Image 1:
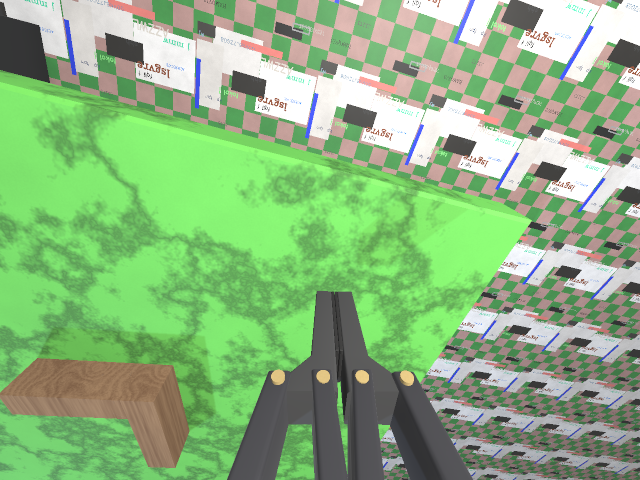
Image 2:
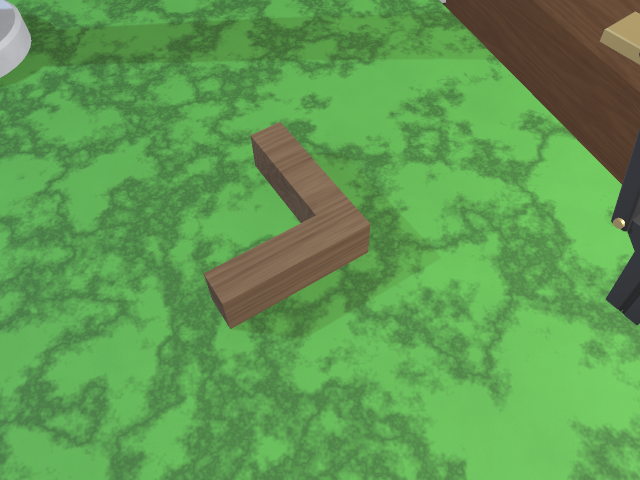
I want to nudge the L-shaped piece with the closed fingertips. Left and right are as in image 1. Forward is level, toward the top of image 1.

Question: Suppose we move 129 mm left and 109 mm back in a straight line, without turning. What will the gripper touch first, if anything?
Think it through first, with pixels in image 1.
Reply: Path of the gripper's tip: [333, 306] to [146, 425]
Height above the table: 19 mm to 19 mm
After 133 mm, a finger hits the L-shaped piece at [154, 408].
Answer: The L-shaped piece
